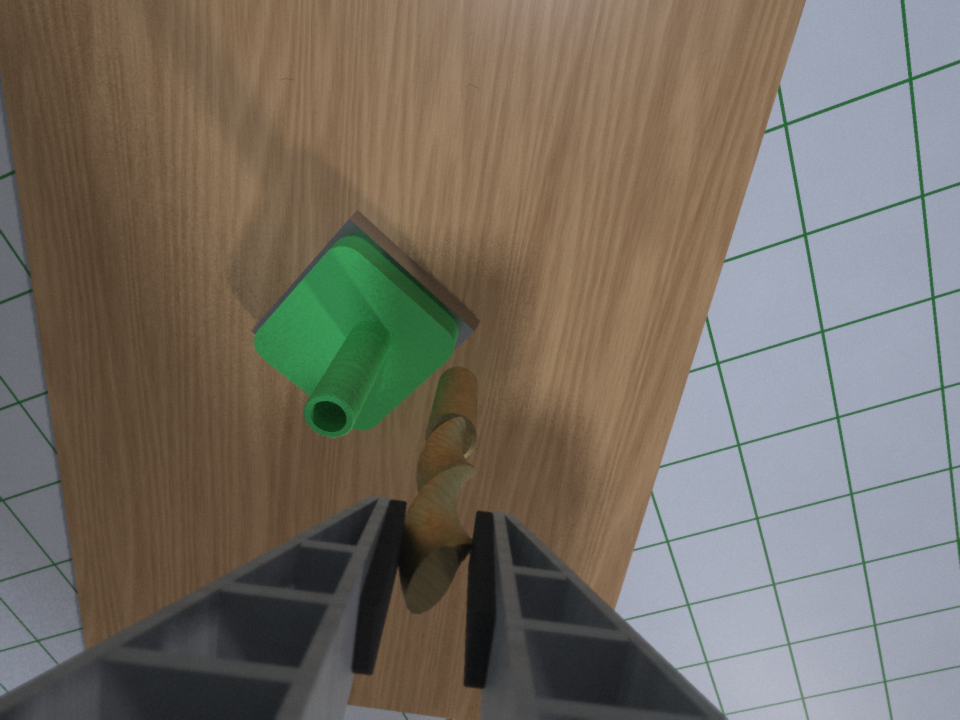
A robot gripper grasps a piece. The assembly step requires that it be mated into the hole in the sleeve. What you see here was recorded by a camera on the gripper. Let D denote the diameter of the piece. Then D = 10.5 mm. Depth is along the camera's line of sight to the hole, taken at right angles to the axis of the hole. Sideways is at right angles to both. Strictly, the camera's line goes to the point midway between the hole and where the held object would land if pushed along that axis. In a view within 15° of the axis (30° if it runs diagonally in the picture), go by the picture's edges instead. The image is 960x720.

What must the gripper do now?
Tilt the piece's tail end 17° away from the viewer, pivoting on its leading end. Move the piece 29 mm to the left and 31 mm away from the viewer. Then push it straight in.
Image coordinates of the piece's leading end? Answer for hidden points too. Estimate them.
[458, 385]
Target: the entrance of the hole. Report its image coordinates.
[328, 416]
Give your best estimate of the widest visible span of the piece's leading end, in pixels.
32 px
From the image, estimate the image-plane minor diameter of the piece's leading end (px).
31 px
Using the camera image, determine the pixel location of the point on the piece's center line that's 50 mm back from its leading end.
[448, 453]
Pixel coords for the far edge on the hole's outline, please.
[323, 430]
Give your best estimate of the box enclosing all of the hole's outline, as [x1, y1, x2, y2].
[310, 401, 346, 432]
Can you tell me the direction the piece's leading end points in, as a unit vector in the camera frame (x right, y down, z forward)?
[0.00, -0.22, 0.98]
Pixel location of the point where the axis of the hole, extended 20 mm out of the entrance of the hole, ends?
[305, 458]
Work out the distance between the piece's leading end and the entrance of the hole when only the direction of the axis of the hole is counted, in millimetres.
8 mm
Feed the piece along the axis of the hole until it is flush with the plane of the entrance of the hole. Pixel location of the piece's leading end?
[462, 370]
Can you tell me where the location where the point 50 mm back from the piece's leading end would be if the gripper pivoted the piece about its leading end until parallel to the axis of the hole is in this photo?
[425, 514]
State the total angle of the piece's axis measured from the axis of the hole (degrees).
17°
